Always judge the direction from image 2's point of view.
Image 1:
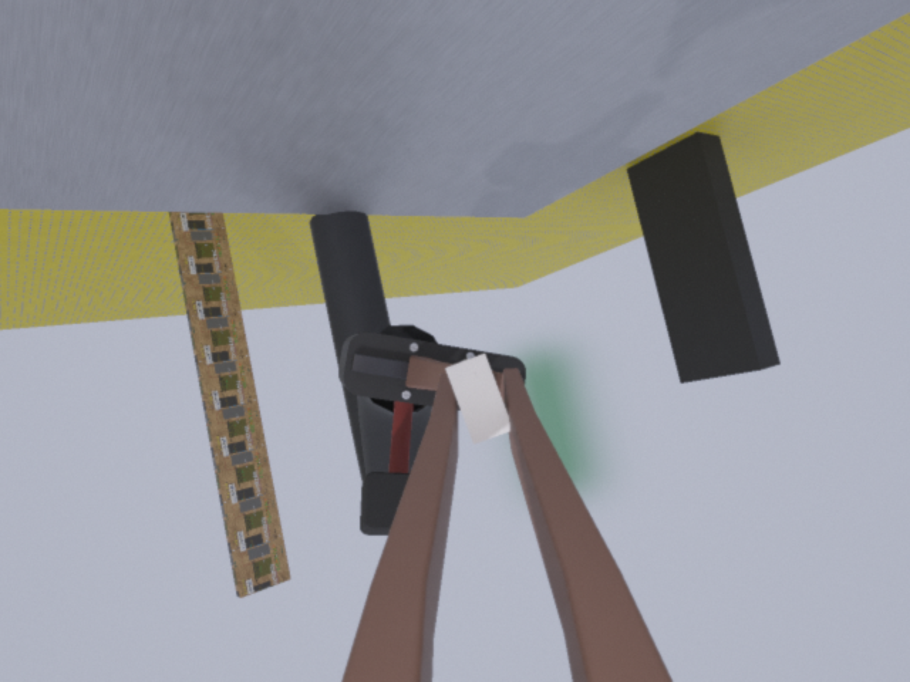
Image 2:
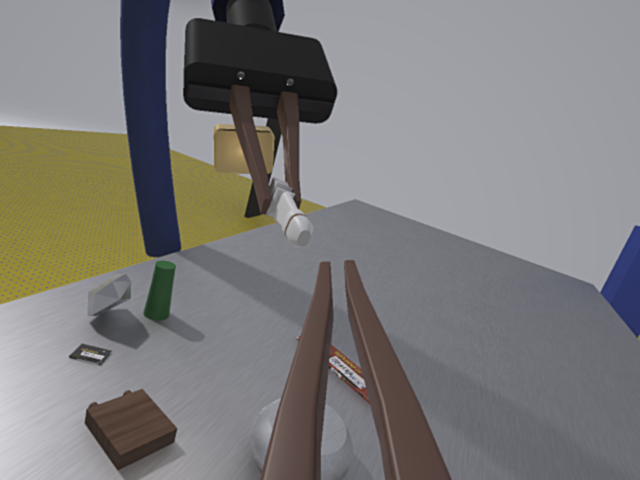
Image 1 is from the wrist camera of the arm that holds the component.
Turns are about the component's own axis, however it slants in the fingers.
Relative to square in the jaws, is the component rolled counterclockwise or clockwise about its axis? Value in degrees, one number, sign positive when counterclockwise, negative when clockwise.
-17
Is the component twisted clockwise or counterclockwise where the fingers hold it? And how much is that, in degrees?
Clockwise, 17 degrees
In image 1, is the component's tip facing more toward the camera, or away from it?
Away
